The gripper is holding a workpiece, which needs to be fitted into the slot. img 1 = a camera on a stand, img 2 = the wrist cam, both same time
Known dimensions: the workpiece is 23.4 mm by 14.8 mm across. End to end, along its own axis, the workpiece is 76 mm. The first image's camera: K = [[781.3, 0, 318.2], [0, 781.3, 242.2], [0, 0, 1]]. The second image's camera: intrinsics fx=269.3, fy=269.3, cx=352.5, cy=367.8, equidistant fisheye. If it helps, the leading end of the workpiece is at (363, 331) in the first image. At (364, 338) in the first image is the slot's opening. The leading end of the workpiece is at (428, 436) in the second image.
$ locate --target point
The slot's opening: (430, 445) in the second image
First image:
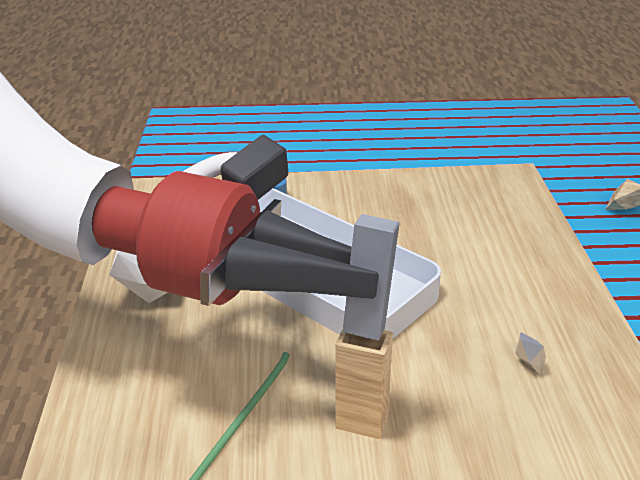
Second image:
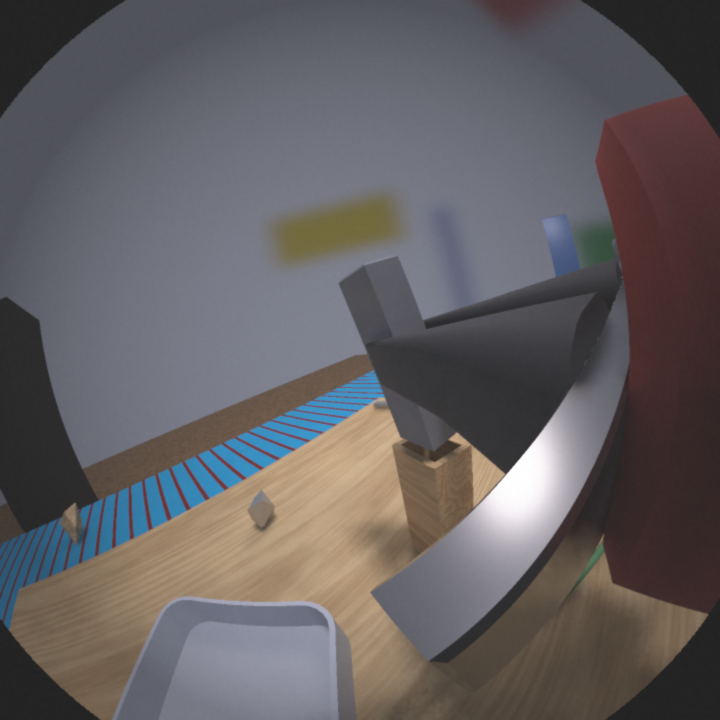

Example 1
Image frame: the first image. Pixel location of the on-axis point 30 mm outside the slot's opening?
(365, 300)
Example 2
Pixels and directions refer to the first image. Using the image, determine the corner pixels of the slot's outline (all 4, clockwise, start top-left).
(349, 326), (386, 334), (380, 350), (341, 342)
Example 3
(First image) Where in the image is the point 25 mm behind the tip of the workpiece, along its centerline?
(368, 296)
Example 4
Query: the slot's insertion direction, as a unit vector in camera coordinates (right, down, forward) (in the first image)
[0.01, 0.83, 0.56]
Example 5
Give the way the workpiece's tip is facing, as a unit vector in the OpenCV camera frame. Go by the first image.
[-0.08, 0.89, 0.46]
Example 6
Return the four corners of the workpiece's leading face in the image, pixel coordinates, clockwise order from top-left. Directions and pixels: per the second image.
(403, 438), (423, 424), (455, 433), (434, 451)
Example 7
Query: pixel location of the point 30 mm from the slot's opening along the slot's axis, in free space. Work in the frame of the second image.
(419, 382)
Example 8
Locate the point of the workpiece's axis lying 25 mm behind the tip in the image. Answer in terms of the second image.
(411, 386)
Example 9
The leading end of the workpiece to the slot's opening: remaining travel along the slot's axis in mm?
5 mm
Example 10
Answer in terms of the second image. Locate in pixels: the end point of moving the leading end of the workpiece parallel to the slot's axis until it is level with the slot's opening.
(430, 446)
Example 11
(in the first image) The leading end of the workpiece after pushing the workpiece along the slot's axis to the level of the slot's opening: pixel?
(363, 337)
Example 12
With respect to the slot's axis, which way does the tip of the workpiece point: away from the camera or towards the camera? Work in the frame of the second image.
Away
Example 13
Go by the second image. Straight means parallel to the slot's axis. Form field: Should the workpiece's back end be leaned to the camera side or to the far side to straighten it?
The back end should be leaned 3° to the far side.
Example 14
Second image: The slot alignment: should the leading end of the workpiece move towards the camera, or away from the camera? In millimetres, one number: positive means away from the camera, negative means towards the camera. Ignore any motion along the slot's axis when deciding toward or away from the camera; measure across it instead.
1
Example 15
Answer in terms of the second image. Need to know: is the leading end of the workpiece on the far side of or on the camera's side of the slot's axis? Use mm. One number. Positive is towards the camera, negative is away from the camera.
1
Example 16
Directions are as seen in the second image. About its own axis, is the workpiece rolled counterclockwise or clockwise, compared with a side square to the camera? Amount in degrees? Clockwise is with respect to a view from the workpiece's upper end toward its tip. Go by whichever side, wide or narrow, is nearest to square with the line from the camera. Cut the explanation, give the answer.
32° counterclockwise
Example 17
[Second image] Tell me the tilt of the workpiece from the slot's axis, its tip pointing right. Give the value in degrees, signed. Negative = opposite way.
8
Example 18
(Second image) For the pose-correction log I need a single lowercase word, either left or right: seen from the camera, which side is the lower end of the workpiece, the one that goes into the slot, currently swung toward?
right
